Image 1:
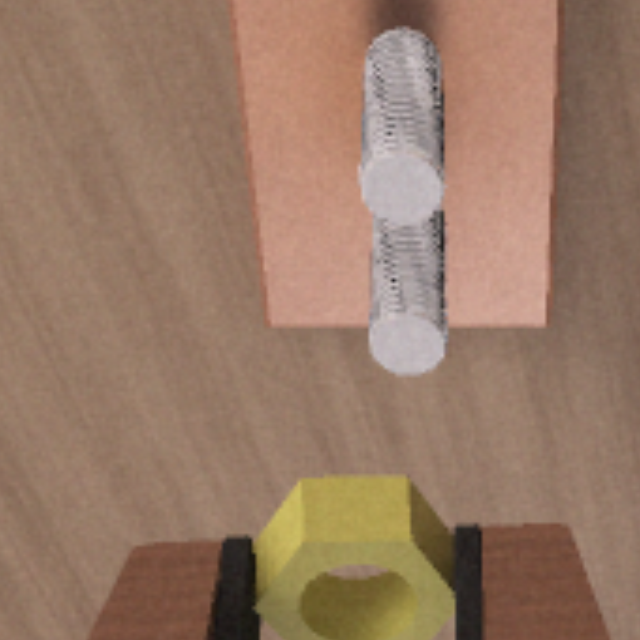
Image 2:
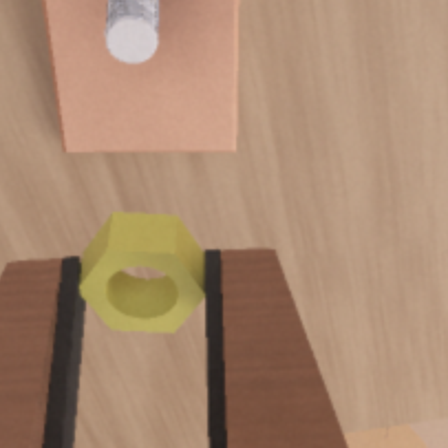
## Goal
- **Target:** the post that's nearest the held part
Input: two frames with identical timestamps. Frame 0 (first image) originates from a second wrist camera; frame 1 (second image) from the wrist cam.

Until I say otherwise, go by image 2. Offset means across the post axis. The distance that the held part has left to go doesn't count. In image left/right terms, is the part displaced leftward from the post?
No
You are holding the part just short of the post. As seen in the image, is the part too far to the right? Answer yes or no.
Yes
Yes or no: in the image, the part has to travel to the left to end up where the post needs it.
Yes
